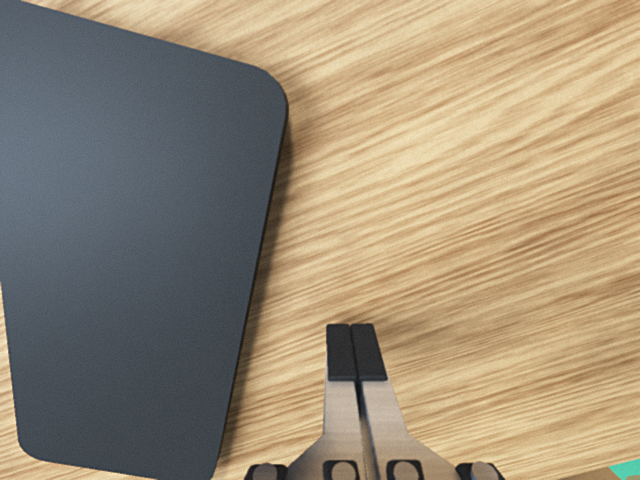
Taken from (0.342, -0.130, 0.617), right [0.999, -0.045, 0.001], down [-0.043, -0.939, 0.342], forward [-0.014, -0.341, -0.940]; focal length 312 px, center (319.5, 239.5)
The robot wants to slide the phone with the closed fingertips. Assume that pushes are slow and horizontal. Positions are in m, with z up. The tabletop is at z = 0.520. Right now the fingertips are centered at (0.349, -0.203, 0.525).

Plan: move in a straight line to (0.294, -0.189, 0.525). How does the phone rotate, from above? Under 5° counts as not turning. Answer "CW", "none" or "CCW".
none
